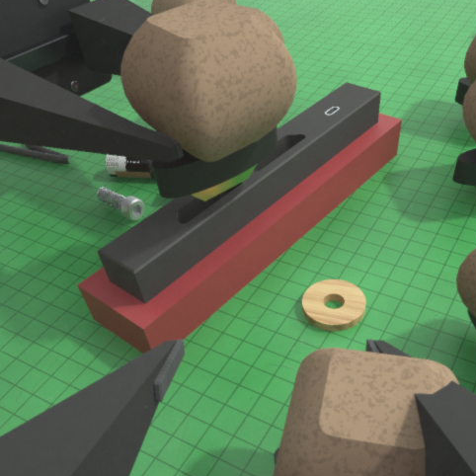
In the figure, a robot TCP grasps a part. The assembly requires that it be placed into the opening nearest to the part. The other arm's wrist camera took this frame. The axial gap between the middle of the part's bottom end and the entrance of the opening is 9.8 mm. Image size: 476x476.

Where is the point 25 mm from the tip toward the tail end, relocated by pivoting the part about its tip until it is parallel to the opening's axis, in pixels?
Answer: (216,130)

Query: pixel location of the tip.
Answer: (224,188)

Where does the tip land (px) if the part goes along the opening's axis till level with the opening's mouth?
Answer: (227,207)

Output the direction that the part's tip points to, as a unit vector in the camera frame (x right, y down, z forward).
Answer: [0.05, 0.62, 0.78]

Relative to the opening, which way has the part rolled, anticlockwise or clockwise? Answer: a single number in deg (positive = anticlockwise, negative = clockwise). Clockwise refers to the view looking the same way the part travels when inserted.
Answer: -10

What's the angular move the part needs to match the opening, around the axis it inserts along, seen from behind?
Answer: 10 degrees counterclockwise

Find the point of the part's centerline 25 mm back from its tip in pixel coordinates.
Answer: (216,130)

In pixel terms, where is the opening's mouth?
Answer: (207,198)

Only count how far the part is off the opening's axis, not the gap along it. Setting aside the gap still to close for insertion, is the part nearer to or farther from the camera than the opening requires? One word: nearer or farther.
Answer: nearer

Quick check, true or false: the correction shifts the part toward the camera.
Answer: False
